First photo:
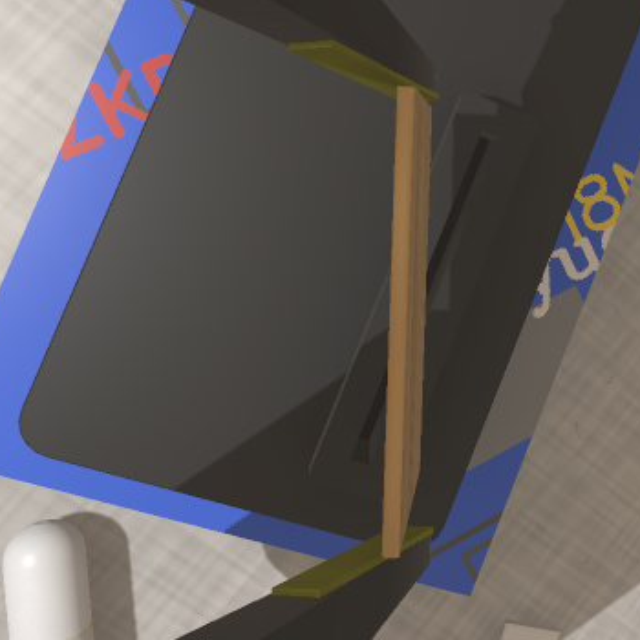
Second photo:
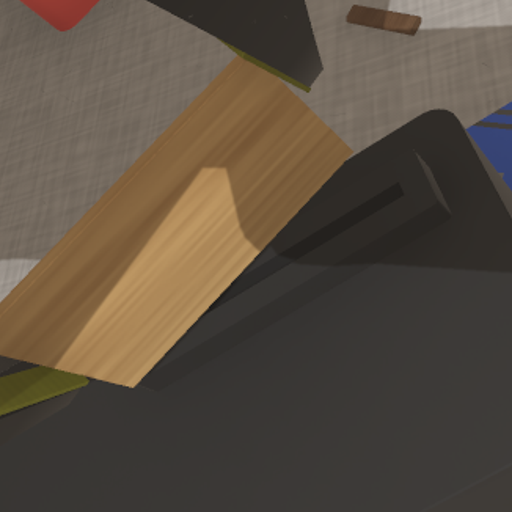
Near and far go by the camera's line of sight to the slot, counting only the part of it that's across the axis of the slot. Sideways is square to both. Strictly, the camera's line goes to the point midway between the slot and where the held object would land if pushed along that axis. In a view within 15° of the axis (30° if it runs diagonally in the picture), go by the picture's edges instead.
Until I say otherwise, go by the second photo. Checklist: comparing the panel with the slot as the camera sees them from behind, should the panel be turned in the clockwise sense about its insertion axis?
Yes
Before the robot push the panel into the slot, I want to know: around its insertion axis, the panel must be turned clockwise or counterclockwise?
Clockwise
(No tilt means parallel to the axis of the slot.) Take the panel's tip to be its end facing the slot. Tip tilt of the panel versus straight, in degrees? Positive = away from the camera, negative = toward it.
+6.5°
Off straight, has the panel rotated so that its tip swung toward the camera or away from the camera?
Away from the camera
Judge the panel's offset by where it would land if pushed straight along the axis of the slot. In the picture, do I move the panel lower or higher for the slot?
Move it higher in the picture.
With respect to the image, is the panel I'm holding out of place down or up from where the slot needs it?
down
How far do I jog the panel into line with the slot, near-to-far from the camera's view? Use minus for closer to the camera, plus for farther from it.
+1 mm
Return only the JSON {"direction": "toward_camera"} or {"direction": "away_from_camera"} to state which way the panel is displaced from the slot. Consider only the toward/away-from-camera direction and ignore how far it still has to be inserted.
{"direction": "toward_camera"}
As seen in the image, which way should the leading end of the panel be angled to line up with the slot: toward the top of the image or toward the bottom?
bottom
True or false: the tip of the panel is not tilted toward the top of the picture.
False
